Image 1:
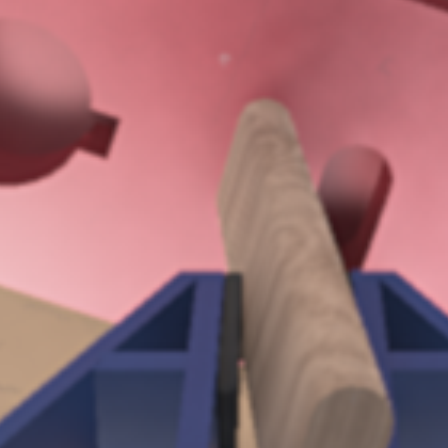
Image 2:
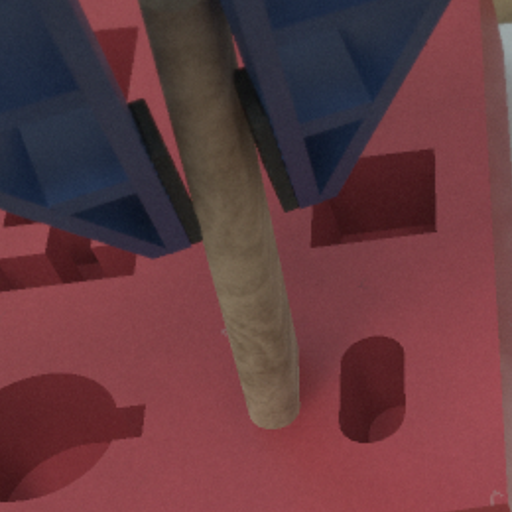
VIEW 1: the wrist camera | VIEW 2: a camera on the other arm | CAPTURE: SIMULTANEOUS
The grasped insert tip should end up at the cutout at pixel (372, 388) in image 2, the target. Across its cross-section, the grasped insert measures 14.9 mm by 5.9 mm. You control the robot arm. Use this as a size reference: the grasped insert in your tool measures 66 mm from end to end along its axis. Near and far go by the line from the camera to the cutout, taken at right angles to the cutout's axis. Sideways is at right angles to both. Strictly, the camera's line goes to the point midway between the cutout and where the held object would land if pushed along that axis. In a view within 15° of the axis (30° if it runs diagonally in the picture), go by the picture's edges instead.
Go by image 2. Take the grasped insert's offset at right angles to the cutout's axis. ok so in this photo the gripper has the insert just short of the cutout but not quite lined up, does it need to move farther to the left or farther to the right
farther to the right
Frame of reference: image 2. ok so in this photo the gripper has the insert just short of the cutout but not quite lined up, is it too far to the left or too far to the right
too far to the left
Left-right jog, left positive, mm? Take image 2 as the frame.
-10.2 mm
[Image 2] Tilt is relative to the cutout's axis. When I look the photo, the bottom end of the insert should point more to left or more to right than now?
right
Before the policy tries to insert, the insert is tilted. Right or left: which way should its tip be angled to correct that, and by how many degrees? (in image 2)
Right, 6.8 degrees
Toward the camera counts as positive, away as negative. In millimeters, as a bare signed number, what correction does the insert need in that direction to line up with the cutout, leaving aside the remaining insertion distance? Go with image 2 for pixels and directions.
6.4
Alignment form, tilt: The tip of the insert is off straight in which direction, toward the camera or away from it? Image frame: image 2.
The tip is off straight by 5.9° away from the camera.
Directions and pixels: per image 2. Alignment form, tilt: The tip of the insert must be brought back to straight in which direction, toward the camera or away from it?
The tip must be brought back 5.9° toward the camera.
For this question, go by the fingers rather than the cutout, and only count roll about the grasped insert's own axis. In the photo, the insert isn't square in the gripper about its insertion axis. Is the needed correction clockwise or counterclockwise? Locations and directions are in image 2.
Counterclockwise
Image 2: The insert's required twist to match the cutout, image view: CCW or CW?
CW
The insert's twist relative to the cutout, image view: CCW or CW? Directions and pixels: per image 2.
CCW
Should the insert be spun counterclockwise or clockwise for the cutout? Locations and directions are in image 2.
Clockwise
